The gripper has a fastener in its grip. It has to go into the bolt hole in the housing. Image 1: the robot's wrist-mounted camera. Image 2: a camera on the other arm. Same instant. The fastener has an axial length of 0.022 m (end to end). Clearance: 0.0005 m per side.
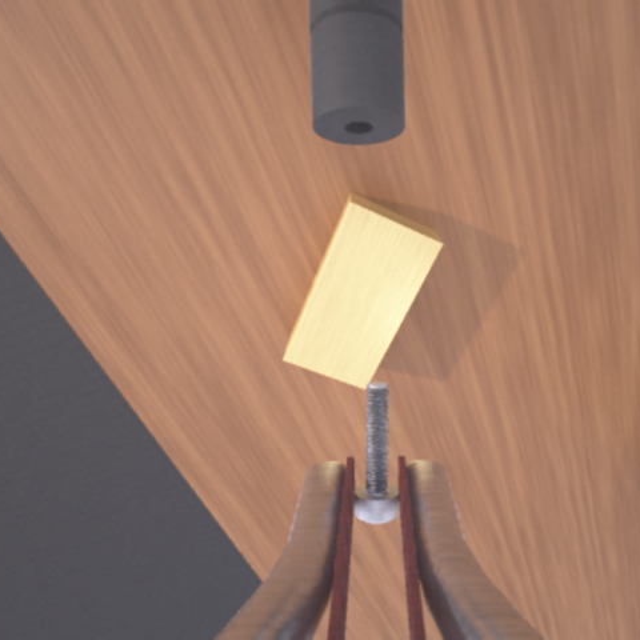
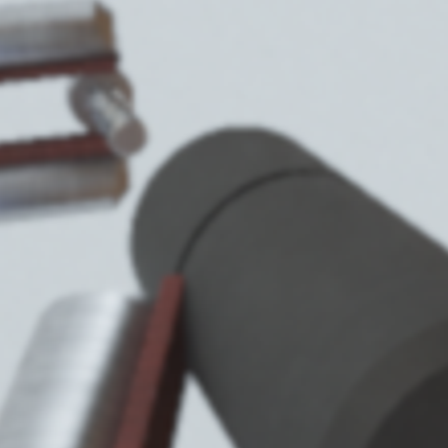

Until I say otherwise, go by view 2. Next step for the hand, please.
Shift the fastener 2 mm toward the top of the picture. Then push it straight in.
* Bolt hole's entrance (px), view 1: (359, 128)
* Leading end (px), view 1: (377, 383)
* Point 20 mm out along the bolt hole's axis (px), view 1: (362, 248)
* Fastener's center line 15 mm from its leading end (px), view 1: (376, 471)
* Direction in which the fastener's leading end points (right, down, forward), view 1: [0.01, -1.00, -0.04]
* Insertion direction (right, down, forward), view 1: [-0.02, -1.00, -0.03]
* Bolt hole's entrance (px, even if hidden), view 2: (236, 232)
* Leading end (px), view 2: (130, 137)
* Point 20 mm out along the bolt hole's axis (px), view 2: (177, 168)
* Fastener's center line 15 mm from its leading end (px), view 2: (107, 105)
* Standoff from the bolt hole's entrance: 43 mm
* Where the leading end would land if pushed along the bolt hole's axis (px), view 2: (238, 262)
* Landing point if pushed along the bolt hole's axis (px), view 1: (371, 127)

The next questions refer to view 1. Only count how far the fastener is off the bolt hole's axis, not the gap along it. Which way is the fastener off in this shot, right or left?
It's off to the right.
